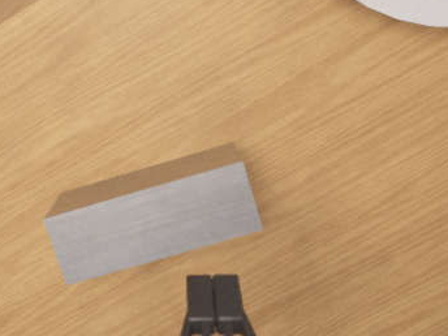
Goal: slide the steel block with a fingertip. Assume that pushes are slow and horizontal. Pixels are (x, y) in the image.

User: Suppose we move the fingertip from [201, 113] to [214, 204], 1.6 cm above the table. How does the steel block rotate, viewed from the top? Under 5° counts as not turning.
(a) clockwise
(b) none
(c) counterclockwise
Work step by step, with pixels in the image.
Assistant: In the image, it goes mostly down.
The center of mass is at [154, 209].
The push's line passes right of the center of mass.
Pushing down, right of the center of mass, turns it clockwise.
Answer: a
